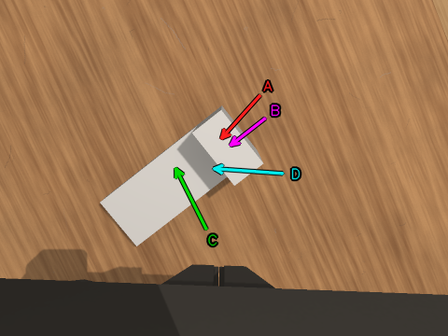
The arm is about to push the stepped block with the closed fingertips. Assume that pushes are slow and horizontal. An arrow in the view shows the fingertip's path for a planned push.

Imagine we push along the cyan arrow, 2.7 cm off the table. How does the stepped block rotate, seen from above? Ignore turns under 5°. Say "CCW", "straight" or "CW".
CCW
